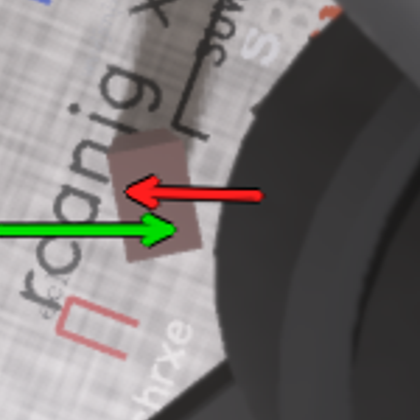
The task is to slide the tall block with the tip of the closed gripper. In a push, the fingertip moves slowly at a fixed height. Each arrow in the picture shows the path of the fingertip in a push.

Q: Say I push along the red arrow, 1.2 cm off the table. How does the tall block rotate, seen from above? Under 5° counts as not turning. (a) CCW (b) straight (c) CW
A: c
